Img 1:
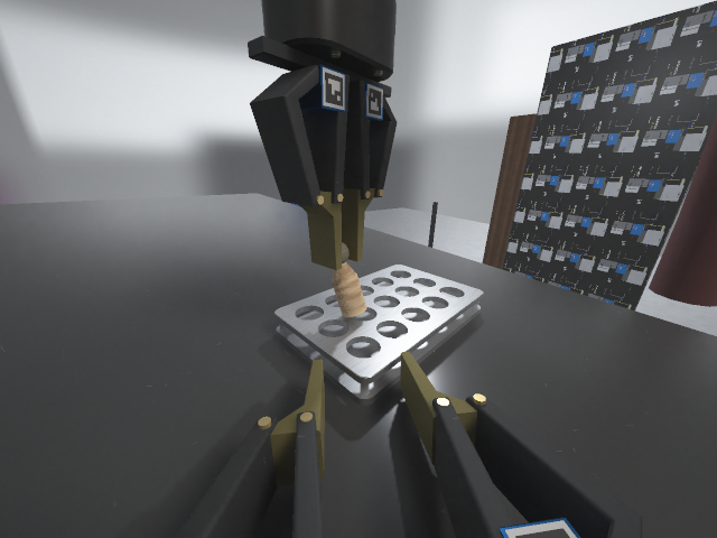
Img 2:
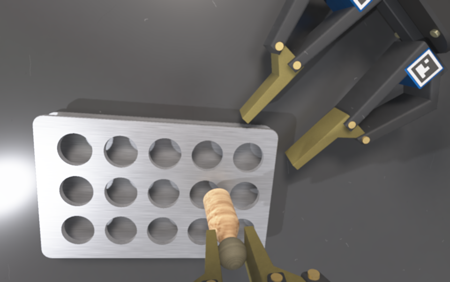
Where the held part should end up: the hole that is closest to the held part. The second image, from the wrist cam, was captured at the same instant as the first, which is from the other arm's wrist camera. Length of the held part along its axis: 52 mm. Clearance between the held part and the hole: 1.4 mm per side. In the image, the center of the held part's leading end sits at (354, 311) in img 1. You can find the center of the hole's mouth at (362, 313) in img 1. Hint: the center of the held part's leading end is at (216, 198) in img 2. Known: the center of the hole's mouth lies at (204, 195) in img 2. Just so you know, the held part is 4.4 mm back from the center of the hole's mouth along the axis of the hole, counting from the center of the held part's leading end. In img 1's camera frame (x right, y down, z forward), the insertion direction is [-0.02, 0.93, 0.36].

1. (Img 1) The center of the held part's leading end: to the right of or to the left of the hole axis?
left
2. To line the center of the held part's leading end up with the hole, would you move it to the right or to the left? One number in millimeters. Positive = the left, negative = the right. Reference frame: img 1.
-5.9
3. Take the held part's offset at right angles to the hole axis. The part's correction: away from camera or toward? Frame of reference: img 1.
Away from the camera.
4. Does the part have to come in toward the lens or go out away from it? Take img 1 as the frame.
out
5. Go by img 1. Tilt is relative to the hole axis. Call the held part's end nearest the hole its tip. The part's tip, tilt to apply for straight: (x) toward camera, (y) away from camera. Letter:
y
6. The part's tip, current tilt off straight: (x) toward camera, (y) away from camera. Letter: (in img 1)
x
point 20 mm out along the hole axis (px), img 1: (363, 288)
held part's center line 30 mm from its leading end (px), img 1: (342, 272)
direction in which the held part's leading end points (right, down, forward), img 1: [0.27, 0.93, 0.25]
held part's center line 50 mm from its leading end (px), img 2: (234, 262)
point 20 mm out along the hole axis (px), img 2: (206, 208)
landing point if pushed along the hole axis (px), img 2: (216, 196)
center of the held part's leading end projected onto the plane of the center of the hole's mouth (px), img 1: (354, 316)
